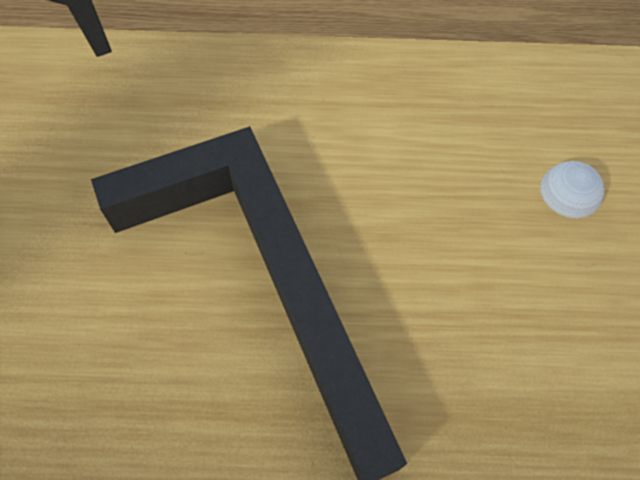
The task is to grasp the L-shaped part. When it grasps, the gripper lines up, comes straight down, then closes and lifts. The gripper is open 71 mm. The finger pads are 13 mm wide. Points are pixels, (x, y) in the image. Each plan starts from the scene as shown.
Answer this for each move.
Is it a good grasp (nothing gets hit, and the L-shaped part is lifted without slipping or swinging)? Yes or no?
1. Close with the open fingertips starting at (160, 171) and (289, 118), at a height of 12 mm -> No
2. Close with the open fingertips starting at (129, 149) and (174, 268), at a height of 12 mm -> Yes
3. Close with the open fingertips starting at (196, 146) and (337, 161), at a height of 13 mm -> No
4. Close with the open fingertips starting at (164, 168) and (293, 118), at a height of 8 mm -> No
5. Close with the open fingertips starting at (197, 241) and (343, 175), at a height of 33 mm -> No
